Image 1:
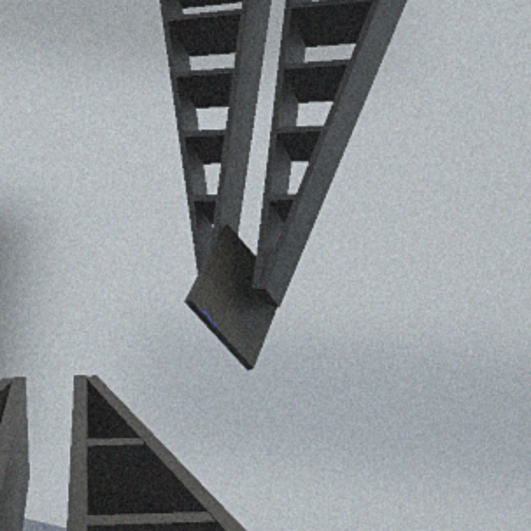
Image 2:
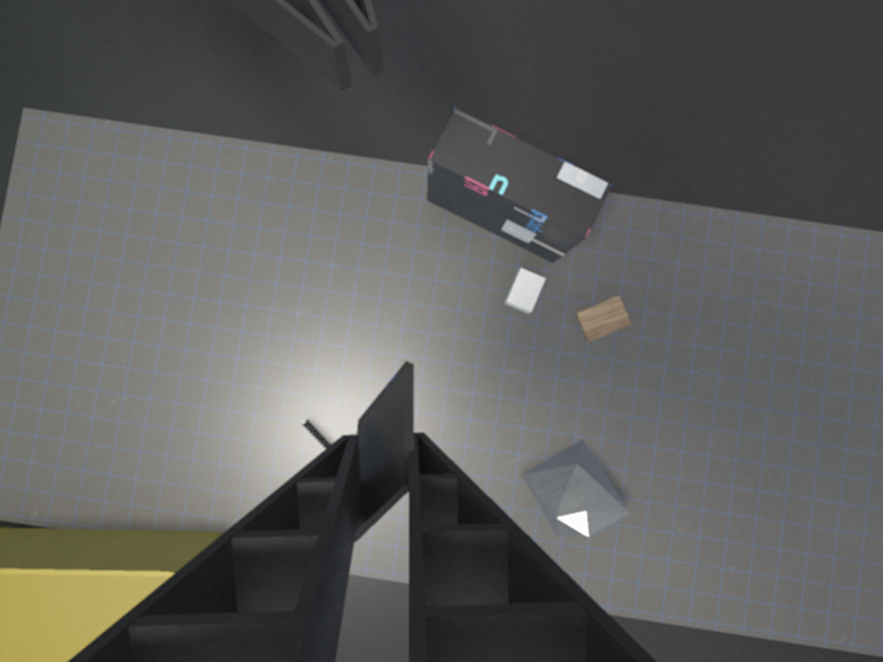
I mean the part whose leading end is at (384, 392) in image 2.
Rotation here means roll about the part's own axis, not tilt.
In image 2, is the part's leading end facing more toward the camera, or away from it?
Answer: away
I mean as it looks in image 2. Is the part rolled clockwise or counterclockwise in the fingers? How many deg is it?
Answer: clockwise, 31.0°
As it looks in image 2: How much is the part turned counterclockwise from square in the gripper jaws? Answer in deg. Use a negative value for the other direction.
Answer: -31.0
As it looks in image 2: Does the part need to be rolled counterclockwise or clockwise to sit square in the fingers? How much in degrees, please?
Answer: counterclockwise, 31.0°
